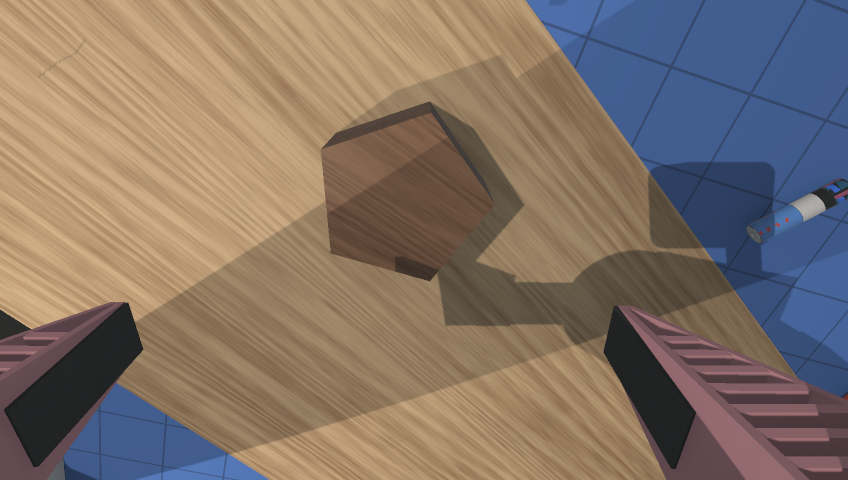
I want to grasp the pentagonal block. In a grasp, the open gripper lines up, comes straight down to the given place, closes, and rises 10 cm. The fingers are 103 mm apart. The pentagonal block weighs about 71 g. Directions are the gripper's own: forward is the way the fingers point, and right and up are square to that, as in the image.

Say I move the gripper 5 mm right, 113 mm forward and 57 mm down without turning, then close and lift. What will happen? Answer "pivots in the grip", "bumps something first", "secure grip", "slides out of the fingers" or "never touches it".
never touches it

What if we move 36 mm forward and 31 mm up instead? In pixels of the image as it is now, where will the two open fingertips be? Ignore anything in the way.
(186, 146) and (577, 149)

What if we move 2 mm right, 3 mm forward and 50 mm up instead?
(79, 81) and (664, 88)

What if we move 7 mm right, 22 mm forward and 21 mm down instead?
(228, 340) and (590, 342)

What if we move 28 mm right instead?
(264, 327) and (733, 330)
